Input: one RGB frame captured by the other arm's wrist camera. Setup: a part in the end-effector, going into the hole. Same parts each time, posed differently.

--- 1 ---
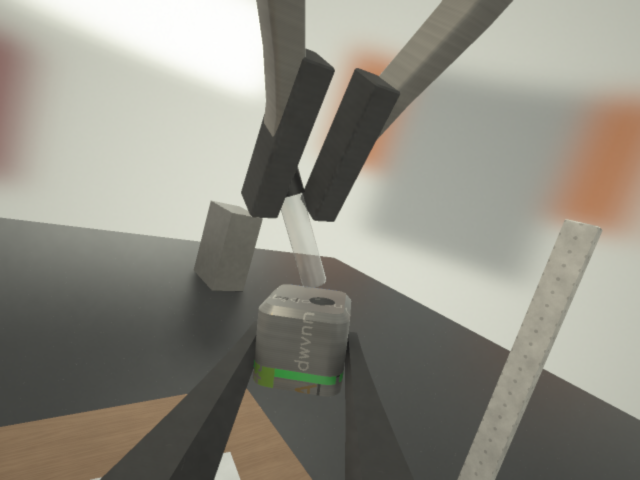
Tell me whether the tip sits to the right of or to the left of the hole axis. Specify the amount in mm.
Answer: 3 mm left
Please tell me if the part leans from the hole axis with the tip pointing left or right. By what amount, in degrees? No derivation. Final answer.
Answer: 21° right
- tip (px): x=314, y=284

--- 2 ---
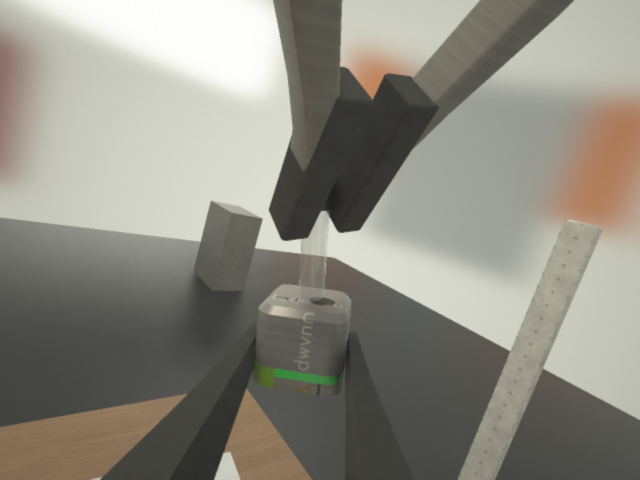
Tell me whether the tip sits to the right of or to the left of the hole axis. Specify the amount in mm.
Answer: 4 mm left
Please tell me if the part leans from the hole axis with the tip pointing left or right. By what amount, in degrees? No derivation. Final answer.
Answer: 2° right
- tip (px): x=311, y=295
